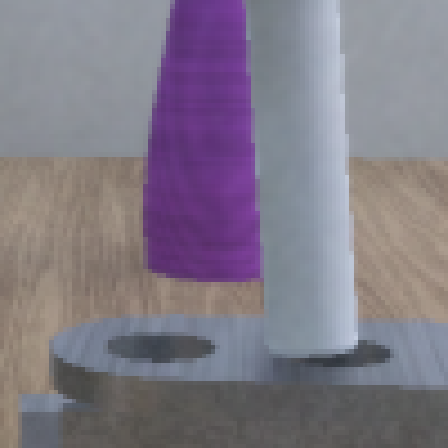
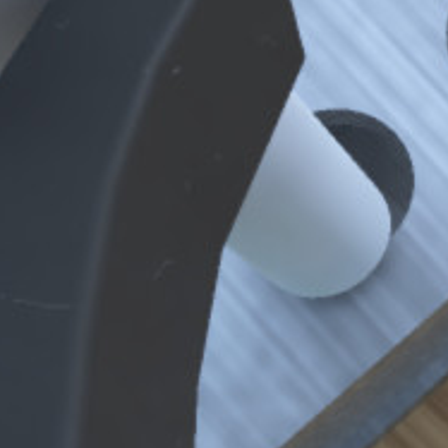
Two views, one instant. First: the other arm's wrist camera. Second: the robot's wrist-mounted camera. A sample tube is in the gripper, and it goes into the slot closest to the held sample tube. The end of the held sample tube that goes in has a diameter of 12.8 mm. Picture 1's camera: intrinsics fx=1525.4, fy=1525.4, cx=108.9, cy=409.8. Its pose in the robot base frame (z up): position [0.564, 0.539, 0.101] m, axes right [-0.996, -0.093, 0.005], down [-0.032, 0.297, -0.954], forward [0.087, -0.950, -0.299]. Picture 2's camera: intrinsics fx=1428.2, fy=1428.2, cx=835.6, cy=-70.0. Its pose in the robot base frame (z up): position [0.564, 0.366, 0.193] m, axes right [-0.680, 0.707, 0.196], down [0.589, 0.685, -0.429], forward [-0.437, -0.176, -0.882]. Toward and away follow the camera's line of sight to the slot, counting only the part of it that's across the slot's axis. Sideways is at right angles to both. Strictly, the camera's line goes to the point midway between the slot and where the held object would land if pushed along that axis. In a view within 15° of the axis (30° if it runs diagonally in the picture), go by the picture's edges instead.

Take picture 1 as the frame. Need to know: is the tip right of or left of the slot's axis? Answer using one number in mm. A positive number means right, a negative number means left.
-3.1

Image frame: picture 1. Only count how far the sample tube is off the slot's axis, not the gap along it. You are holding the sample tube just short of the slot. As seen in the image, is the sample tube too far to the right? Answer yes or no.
No

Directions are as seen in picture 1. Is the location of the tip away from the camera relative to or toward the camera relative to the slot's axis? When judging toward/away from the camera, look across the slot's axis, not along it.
Toward

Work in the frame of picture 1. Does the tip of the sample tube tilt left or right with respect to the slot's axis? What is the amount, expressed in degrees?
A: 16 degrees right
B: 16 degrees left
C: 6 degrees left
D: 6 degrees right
D

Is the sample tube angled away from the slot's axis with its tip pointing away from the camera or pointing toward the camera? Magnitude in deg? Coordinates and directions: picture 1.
Toward, 7 degrees

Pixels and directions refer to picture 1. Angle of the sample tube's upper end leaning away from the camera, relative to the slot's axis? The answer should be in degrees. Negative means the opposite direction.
7
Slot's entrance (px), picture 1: [334, 351]
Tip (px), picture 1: [313, 351]
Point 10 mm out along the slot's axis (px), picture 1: [338, 285]
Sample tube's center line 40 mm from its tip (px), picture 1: [295, 67]
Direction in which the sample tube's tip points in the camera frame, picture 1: [0.08, 0.98, 0.16]
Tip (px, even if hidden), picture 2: [327, 235]
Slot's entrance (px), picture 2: [330, 186]
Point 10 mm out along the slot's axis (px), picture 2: [317, 158]
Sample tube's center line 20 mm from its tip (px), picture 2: [263, 175]
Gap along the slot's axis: 1.1 mm
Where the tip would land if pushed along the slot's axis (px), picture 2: [329, 238]
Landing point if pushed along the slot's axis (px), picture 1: [312, 358]

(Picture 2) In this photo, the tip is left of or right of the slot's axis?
Left

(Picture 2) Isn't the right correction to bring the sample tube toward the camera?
No

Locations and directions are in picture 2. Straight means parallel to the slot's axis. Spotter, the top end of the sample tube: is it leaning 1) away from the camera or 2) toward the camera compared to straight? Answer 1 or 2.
1

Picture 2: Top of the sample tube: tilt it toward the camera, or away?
Toward
